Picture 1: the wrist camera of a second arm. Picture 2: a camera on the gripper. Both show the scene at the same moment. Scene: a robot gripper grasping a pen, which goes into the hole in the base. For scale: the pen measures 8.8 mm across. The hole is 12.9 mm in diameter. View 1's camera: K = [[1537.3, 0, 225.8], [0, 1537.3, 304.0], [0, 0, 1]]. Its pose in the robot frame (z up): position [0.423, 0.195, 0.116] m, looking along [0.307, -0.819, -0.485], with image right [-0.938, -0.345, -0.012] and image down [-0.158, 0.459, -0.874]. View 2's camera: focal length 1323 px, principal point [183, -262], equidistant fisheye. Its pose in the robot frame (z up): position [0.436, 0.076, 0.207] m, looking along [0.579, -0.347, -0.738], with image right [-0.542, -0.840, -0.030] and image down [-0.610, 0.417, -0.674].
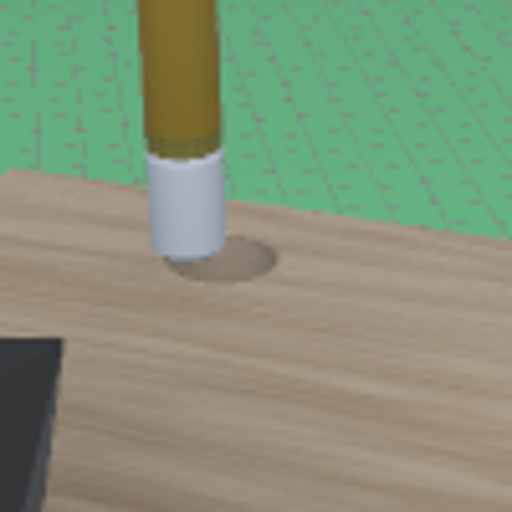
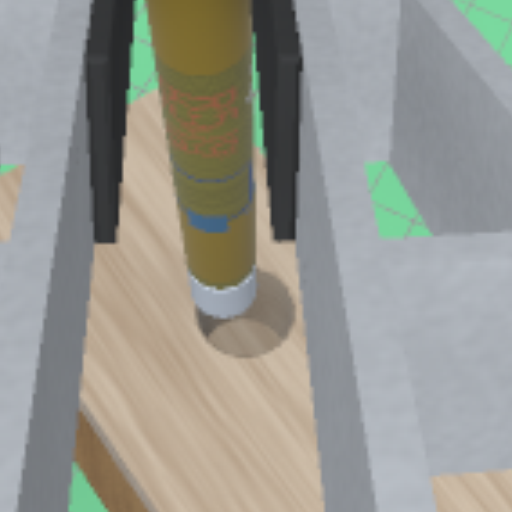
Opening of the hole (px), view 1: [222, 256]
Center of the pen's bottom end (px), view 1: [188, 248]
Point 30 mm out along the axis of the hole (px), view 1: [219, 9]
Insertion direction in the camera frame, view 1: [0.01, 0.87, 0.48]
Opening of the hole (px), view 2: [245, 310]
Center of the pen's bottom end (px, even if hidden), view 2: [223, 289]
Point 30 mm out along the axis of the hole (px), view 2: [248, 233]
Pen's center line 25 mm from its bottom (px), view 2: [218, 224]
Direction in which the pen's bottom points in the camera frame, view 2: [0.05, 0.67, 0.74]
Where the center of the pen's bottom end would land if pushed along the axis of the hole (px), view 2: [224, 291]
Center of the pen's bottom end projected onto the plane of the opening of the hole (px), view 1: [189, 254]

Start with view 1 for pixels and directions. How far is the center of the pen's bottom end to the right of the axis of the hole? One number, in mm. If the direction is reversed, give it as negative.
-4.0

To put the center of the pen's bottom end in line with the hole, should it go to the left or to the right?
Right

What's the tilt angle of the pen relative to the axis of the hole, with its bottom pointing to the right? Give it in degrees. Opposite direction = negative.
1
